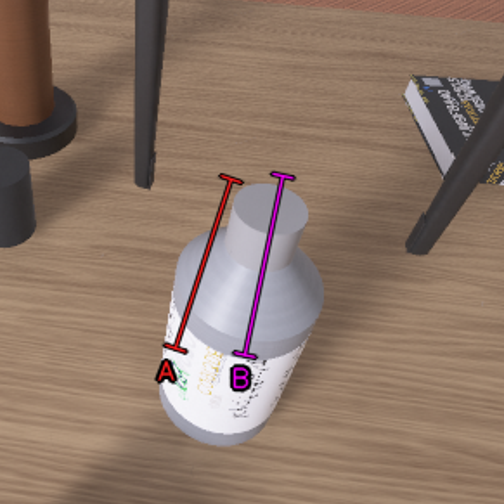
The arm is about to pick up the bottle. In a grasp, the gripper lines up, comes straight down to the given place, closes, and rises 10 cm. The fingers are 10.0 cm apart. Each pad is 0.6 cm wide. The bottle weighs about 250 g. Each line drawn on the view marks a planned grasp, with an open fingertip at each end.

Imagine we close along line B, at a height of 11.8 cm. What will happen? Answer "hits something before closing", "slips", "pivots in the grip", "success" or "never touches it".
success
